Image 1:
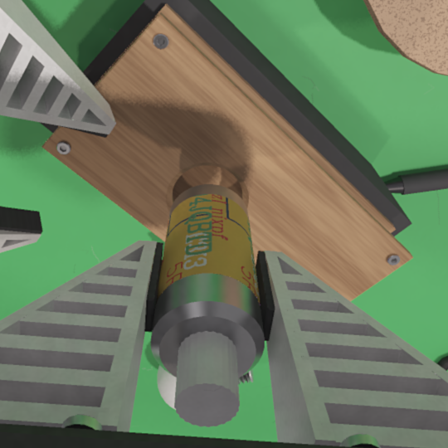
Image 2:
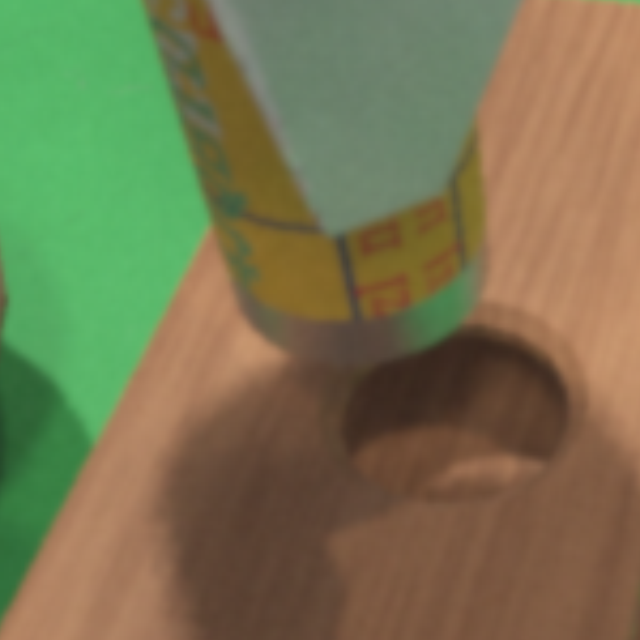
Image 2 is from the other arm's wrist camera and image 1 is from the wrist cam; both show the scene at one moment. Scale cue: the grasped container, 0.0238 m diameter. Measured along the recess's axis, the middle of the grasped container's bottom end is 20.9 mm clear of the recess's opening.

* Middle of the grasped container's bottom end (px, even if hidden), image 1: (208, 215)
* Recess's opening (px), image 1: (207, 199)
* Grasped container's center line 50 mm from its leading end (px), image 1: (207, 345)
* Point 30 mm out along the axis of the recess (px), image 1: (206, 252)
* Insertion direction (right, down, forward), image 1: [0.01, -0.44, 0.90]
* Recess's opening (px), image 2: (453, 397)
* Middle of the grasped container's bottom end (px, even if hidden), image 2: (365, 282)
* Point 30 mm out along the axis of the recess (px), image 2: (423, 185)
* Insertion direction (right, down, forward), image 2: [0.01, 0.60, 0.80]
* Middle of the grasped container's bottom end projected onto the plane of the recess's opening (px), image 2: (393, 421)
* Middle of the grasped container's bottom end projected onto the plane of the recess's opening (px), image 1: (209, 182)
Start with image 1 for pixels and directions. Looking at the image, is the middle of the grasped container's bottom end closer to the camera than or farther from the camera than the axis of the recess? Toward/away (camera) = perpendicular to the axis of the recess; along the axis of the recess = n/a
Closer
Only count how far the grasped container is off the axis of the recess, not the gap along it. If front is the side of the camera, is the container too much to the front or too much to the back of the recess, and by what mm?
Too much to the front, 6.9 mm.
